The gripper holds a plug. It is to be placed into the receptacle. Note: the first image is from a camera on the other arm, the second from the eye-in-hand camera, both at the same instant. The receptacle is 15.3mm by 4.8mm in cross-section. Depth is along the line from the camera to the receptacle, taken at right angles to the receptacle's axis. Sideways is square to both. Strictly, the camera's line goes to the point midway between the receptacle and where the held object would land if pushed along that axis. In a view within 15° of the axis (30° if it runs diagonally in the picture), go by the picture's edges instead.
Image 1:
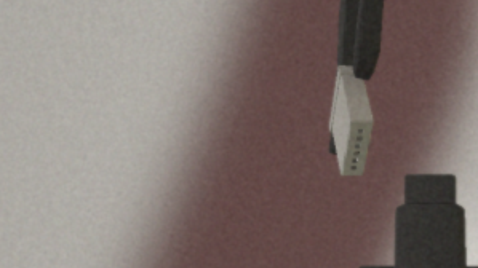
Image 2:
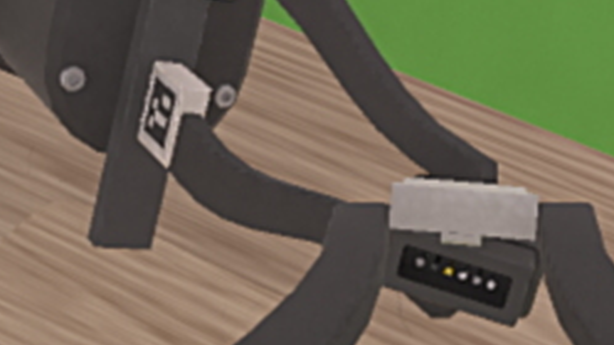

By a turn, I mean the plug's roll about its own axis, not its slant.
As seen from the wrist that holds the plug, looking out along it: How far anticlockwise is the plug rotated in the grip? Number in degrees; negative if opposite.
-5

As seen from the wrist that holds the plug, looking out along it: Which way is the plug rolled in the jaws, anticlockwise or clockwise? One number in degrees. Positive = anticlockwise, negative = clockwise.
-5
